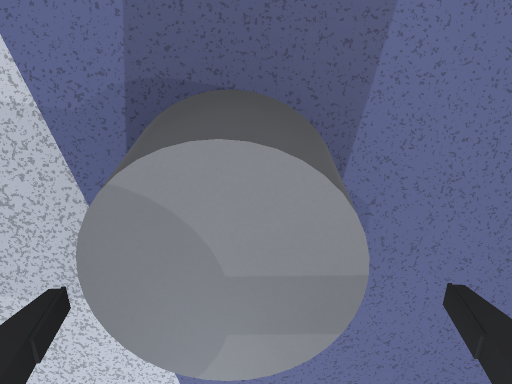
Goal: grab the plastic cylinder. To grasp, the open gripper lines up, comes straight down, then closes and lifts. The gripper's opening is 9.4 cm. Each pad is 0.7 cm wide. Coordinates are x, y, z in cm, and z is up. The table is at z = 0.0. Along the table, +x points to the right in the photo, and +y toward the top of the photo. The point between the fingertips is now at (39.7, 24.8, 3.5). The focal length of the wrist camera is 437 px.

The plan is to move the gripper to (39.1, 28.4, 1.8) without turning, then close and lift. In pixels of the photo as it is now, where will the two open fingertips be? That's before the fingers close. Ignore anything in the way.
(44, 136) and (422, 133)

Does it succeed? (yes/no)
no
